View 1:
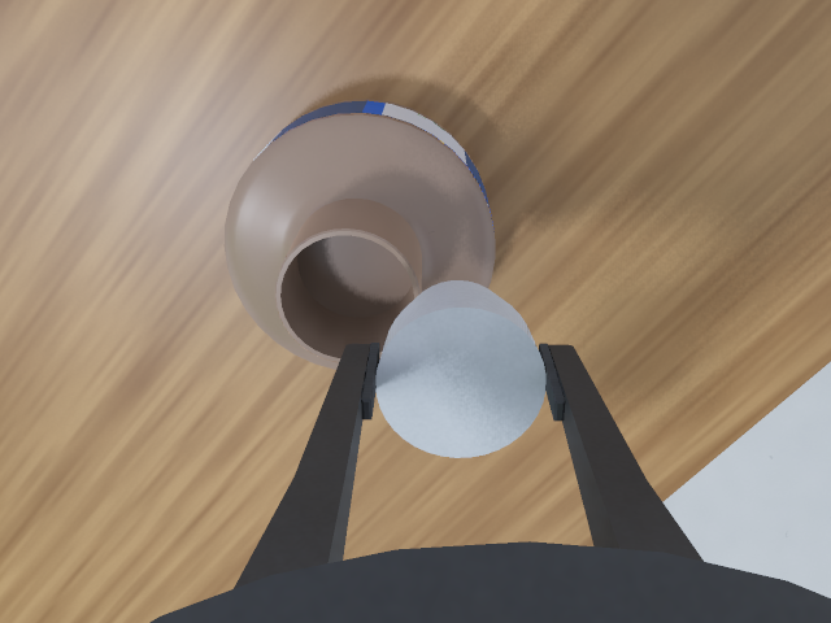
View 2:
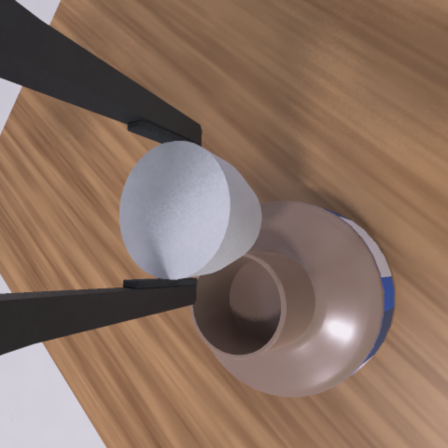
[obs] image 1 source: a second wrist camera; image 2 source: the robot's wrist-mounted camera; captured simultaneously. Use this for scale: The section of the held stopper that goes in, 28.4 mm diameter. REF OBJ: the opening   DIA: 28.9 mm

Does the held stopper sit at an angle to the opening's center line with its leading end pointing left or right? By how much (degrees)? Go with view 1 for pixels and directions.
0°

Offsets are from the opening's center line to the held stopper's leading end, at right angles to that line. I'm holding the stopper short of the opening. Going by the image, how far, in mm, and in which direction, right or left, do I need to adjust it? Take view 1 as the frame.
23 mm, left

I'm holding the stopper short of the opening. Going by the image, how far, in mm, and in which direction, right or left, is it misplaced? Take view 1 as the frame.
23 mm, right
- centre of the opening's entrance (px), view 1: (347, 299)
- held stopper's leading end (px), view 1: (457, 331)
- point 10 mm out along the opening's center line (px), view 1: (342, 317)
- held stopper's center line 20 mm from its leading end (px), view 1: (460, 377)
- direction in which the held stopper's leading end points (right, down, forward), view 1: [0.02, -0.40, 0.92]
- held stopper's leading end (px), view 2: (223, 220)
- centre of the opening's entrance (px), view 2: (233, 304)
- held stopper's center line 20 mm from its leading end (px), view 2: (178, 212)
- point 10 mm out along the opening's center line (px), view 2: (216, 307)
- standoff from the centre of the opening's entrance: 12 mm
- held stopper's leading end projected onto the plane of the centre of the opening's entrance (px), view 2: (243, 223)
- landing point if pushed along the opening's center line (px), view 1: (455, 308)
